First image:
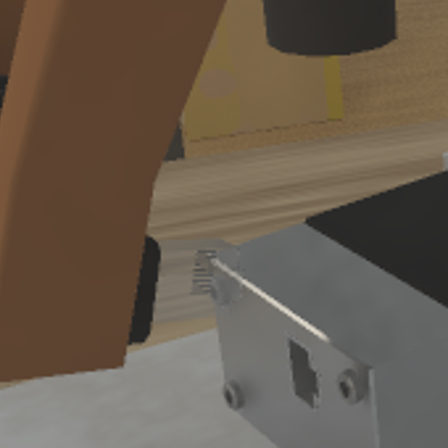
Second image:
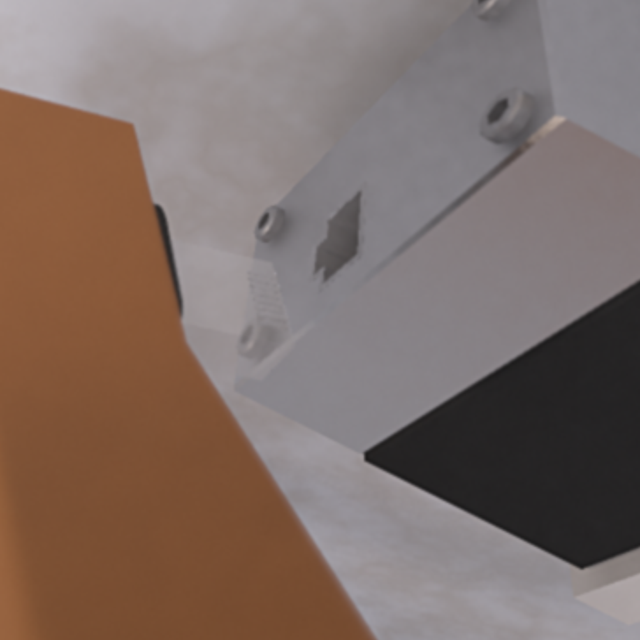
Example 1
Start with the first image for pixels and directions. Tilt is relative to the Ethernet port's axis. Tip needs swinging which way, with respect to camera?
Toward the camera.
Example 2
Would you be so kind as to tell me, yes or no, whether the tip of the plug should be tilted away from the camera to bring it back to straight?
No
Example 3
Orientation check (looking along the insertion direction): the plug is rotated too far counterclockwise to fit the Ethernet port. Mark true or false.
True
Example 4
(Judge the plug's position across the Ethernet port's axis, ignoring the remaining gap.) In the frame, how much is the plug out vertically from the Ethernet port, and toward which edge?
20.3 mm, toward the top edge
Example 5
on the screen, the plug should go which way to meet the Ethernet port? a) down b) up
a
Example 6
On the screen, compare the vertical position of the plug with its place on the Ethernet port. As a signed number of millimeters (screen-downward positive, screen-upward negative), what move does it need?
+20.3 mm
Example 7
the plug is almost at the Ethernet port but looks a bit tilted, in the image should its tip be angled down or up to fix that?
its tip should be angled up.
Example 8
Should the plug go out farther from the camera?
Yes
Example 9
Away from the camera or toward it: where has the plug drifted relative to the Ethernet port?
Toward it
